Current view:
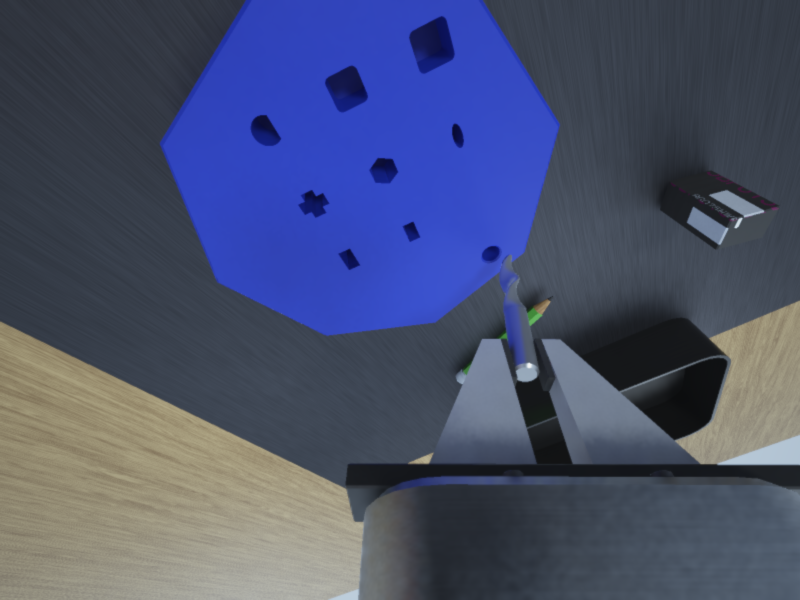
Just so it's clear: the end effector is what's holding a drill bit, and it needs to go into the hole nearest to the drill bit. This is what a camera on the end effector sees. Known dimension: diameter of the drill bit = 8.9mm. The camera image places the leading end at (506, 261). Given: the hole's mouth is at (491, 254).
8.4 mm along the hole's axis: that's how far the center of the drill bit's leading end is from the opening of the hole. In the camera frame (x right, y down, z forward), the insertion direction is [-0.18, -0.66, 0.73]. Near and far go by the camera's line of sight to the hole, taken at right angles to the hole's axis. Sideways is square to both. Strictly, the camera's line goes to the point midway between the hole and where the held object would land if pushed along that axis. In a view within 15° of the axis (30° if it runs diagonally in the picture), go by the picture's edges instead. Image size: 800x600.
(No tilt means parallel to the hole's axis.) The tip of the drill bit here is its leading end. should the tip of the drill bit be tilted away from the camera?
no

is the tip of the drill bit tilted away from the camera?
yes

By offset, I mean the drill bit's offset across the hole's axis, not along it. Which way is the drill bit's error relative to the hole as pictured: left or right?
Right

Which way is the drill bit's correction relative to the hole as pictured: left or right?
Left
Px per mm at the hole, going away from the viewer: 1.5

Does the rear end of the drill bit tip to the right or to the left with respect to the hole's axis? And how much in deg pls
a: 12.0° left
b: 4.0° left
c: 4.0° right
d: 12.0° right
a
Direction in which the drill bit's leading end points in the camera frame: [0.13, -0.61, 0.78]
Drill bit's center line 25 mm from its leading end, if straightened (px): (528, 295)
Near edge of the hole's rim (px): (487, 248)
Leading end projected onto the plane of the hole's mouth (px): (500, 252)
